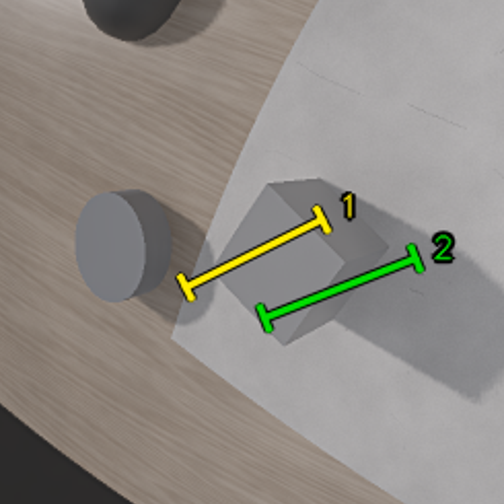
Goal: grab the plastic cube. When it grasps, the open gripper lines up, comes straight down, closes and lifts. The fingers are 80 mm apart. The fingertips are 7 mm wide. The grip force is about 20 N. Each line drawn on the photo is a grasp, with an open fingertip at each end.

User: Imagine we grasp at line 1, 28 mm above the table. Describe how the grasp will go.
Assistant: A finger hits the plastic cube on the way in.
